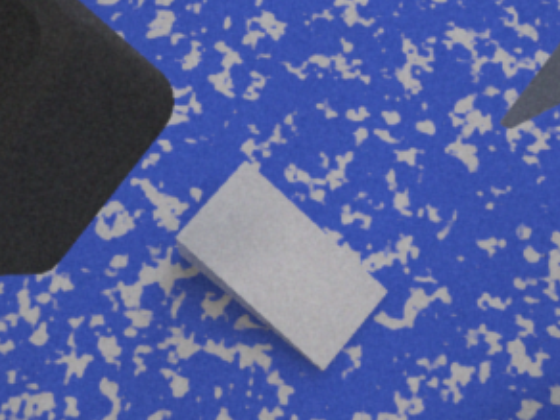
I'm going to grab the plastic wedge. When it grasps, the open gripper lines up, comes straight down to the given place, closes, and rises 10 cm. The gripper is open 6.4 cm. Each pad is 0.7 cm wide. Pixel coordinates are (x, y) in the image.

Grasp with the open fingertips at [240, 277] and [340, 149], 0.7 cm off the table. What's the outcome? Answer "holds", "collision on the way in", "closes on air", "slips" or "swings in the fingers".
collision on the way in
